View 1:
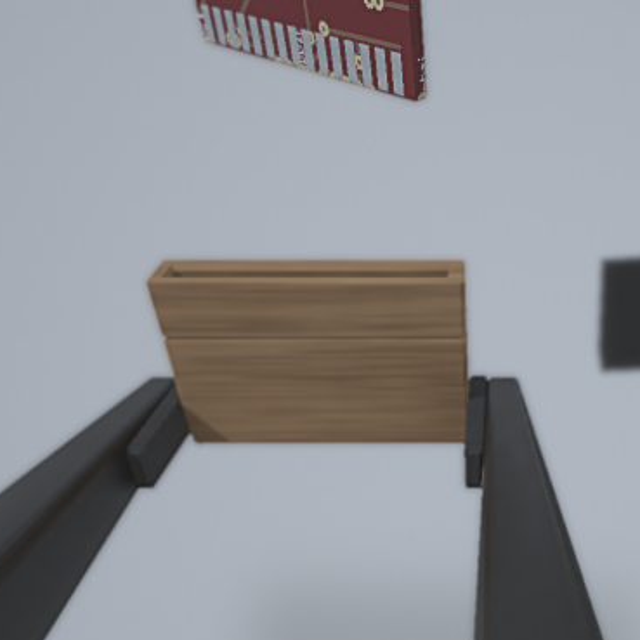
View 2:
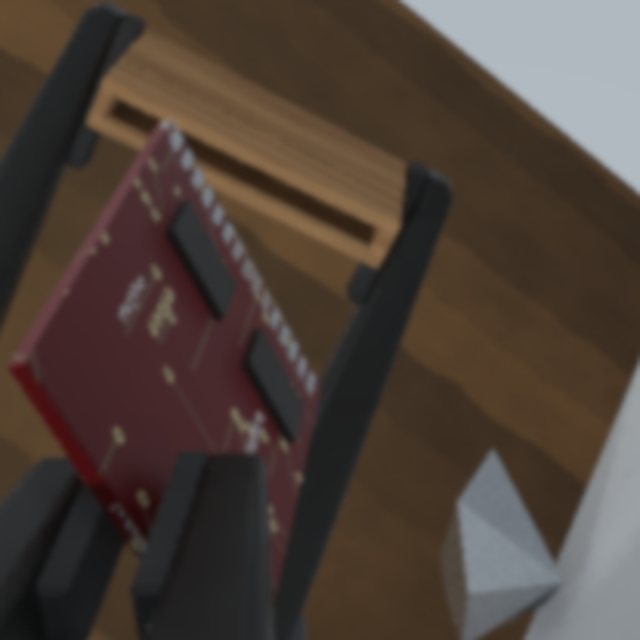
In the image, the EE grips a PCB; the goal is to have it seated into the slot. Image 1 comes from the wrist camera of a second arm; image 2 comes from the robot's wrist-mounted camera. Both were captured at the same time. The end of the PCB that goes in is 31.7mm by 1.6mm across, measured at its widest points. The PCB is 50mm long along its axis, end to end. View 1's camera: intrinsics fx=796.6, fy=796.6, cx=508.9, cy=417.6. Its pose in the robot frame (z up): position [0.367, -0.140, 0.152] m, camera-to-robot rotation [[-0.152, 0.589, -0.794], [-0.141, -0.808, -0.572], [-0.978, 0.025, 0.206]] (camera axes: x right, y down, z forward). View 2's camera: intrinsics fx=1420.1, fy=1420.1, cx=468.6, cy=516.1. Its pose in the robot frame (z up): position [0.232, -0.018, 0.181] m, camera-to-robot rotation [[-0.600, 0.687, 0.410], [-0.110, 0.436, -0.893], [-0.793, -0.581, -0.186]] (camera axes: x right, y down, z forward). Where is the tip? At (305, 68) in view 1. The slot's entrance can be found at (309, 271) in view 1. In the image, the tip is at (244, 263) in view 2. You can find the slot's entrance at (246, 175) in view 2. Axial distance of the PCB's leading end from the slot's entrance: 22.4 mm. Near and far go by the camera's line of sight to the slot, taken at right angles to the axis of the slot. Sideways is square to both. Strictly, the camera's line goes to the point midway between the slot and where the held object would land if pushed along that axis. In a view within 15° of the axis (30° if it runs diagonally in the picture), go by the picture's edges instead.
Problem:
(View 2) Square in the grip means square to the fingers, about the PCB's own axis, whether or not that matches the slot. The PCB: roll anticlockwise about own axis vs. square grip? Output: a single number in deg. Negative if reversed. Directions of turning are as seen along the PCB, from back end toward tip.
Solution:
22
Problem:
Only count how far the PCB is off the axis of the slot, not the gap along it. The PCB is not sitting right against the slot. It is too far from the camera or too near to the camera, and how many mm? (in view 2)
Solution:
Too far from the camera, by 1 mm.
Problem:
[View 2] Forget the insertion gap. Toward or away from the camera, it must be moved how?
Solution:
Toward the camera
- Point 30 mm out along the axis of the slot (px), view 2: (205, 272)
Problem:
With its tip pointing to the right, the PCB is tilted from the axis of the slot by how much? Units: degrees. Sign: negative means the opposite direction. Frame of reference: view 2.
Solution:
0
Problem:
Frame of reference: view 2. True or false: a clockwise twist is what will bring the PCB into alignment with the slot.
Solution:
False
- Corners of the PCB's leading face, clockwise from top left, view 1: (203, 43), (216, 39), (427, 99), (415, 103)
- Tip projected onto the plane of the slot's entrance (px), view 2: (269, 192)
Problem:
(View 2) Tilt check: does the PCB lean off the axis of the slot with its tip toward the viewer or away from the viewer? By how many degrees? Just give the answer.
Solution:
Toward, 3°
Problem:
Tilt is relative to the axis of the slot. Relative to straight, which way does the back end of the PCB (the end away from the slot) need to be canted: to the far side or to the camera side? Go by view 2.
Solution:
Camera side
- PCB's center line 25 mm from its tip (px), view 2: (200, 380)
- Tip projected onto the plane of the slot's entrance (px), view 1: (335, 273)
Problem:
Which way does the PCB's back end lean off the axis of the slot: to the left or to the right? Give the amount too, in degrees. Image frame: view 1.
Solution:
Left, 1°
